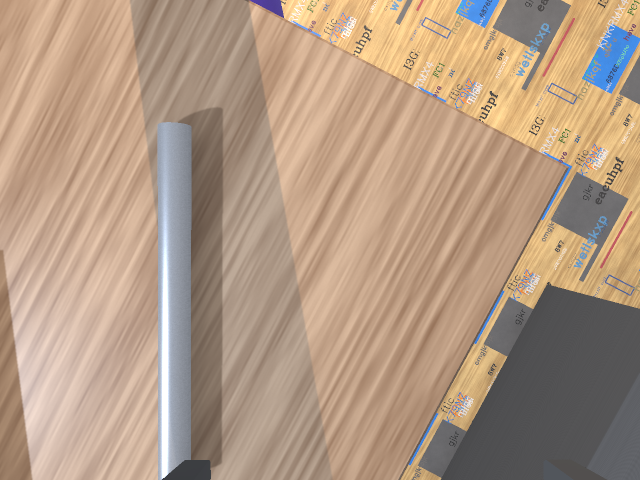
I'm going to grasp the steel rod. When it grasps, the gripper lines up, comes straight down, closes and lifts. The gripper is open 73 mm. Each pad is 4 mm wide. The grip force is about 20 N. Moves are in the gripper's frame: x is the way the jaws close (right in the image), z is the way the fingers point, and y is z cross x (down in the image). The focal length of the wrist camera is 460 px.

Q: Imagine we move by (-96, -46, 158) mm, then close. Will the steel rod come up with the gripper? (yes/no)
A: yes

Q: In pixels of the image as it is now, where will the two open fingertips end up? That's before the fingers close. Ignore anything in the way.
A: (111, 242) and (240, 241)

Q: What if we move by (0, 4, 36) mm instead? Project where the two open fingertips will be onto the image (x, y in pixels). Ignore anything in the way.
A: (241, 420) and (487, 419)

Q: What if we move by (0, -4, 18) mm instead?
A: (228, 419) and (510, 418)
